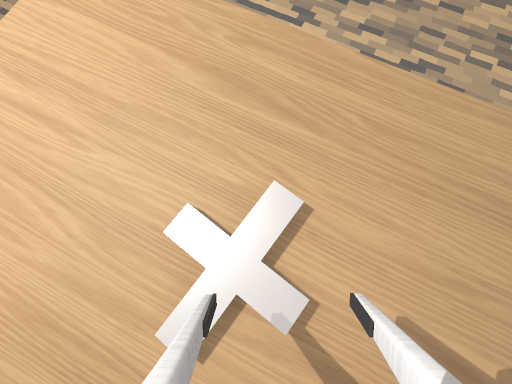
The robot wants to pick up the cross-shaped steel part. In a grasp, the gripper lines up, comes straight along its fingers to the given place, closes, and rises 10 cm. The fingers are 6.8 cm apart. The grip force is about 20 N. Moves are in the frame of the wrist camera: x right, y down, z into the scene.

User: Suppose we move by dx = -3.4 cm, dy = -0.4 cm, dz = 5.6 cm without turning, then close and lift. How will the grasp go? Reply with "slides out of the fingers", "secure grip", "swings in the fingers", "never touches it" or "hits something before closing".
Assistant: secure grip
